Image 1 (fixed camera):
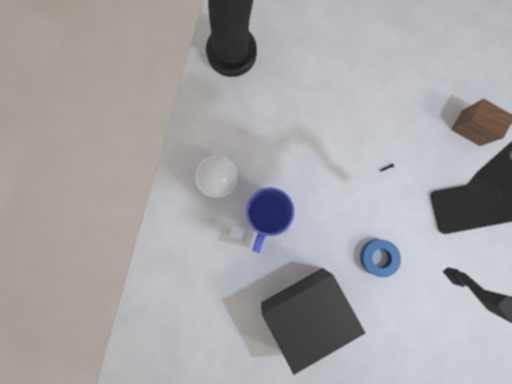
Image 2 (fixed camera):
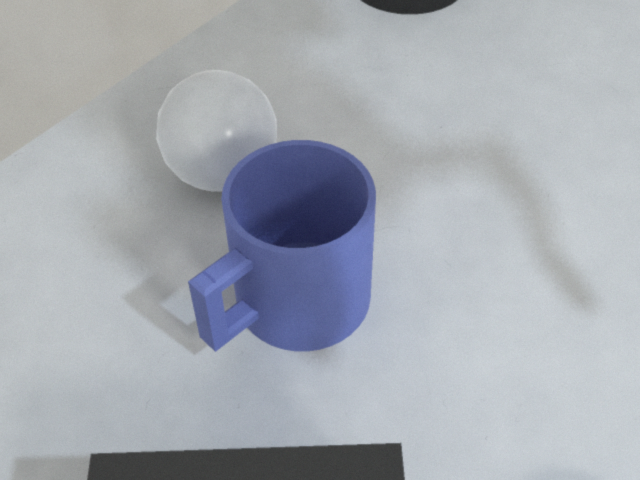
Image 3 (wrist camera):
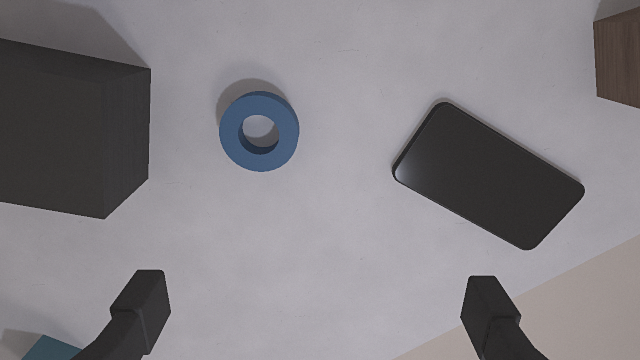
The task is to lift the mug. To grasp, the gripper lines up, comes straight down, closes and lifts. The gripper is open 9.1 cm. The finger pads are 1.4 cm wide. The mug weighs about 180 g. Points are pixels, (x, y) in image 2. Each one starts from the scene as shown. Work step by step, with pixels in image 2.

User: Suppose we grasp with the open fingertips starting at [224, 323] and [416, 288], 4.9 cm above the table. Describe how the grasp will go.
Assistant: Way in: a finger hits the mug at [205, 289].
Answer: A finger hits the mug on the way in.

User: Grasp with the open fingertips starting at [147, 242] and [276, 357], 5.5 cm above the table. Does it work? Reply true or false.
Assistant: Way in: clear.
The fingers overlap it by 1.2 cm from their tips.
Width at the pads: 1.1 cm
Once gripped, the pads press on it head-on.
Weight: about 180 g
Center of mass: [292, 261], 5.2 cm horizontally from the middle of where it's gripped
The pads can hold that.
Answer: true
